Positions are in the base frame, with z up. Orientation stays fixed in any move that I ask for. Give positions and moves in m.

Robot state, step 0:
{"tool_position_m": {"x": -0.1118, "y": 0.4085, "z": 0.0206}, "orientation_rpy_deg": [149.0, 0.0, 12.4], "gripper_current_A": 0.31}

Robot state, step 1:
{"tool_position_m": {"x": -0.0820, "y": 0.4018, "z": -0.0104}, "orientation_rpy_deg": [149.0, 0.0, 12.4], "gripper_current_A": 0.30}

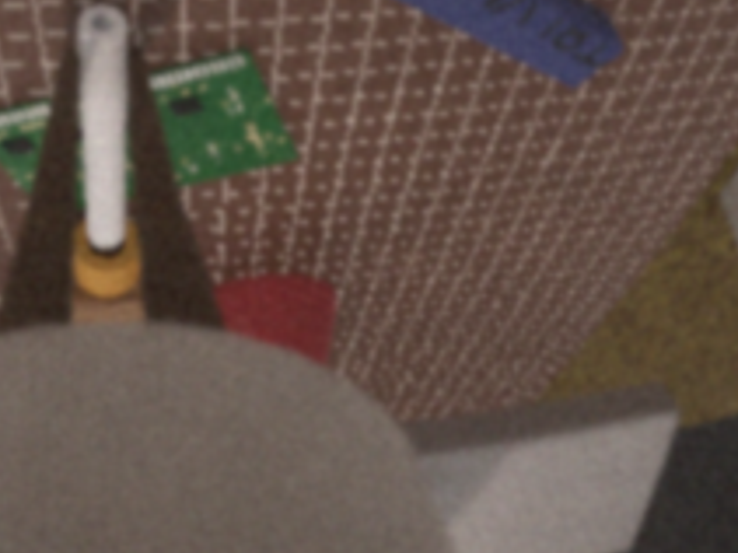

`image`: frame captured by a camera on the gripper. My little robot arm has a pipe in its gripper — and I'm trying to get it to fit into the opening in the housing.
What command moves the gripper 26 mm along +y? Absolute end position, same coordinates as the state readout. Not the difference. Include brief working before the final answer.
Now at {"x": -0.0820, "y": 0.4018, "z": -0.0104}
Move by {"x": 0.0000, "y": 0.0260, "z": 0.0000}
x: -0.0820 + 0.0000 = -0.0820
y: 0.4018 + 0.0260 = 0.4278
z: -0.0104 + 0.0000 = -0.0104
Answer: {"x": -0.0820, "y": 0.4278, "z": -0.0104}

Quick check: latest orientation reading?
[149.0, 0.0, 12.4]

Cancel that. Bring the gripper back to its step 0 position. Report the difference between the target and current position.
{"x": -0.0298, "y": 0.0067, "z": 0.0310}
